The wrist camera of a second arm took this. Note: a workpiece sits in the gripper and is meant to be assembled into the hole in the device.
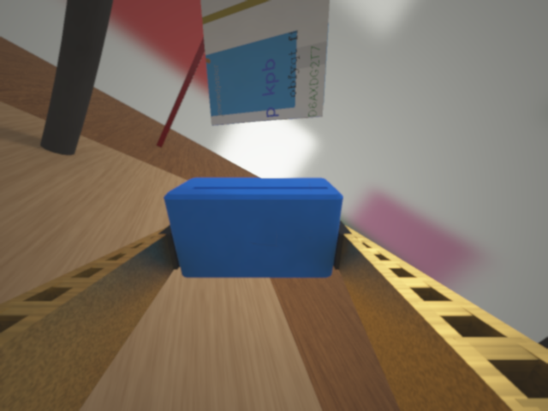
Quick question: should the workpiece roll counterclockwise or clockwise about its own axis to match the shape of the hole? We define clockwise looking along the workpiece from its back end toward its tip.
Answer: Counterclockwise
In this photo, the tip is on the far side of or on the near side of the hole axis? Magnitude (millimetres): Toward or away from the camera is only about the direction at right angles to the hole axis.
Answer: 16 mm to the far side
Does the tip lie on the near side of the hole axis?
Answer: No
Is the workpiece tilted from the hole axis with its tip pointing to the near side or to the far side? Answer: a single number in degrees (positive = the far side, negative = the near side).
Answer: -7
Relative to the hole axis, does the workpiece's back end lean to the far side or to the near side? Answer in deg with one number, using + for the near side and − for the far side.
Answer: -7
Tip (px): x=260, y=121
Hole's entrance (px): x=260, y=187
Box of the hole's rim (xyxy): [191, 186, 328, 188]
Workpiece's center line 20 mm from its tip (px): x=259, y=69
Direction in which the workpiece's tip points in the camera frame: [0.00, 0.96, 0.26]
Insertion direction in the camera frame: [0.00, 0.93, 0.37]
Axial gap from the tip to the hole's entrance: 26 mm
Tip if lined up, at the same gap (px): x=258, y=119
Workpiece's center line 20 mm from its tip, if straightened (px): x=259, y=66
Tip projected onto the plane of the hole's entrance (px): x=261, y=178
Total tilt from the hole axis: 7°
